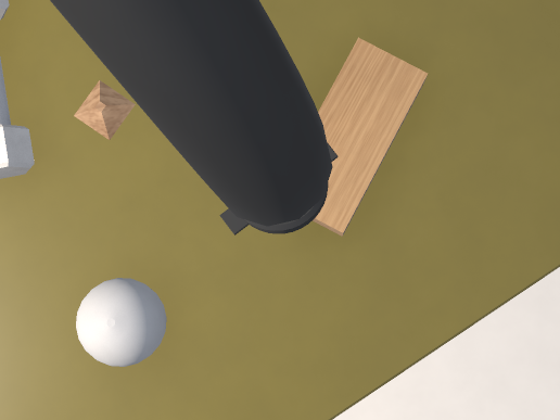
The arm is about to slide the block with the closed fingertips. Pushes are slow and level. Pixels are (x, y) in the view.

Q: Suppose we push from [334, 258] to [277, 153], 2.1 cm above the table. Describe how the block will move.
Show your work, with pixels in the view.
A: In the view, it goes mostly up.
The center of mass is at [350, 138].
The push's line passes left of the center of mass.
Pushing up, left of the center of mass, turns it clockwise.
Answer: It slides, and turns clockwise by about 30° (seen from above).
